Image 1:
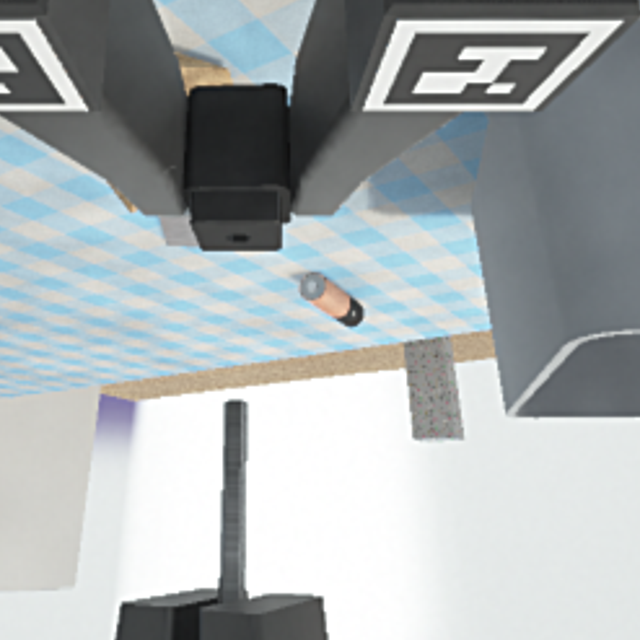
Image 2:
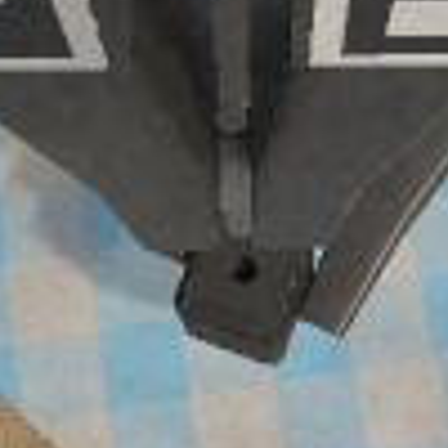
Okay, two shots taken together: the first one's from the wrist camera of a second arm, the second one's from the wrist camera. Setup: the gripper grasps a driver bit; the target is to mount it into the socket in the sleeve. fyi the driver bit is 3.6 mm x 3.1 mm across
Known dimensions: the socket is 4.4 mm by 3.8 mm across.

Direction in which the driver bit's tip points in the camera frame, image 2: [-0.04, 0.30, 0.95]
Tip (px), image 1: (236, 400)
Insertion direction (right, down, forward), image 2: [-0.03, 0.30, 0.95]
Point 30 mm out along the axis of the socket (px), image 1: (233, 443)
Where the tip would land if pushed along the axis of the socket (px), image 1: (239, 238)
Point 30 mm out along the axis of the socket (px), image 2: (236, 212)
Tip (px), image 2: (240, 224)
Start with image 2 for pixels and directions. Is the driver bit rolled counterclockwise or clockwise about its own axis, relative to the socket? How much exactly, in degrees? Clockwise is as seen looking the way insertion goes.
Unclear from this view: somewhere between 22 deg clockwise and 19 deg counterclockwise. A closer look or another angle would help.
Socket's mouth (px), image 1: (238, 238)
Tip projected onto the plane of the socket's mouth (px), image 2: (245, 270)
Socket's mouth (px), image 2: (243, 270)
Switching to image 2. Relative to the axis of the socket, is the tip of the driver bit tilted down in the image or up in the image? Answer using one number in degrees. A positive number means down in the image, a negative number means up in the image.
1
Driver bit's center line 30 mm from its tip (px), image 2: (233, 138)
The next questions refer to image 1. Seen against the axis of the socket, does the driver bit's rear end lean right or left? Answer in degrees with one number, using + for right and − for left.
0
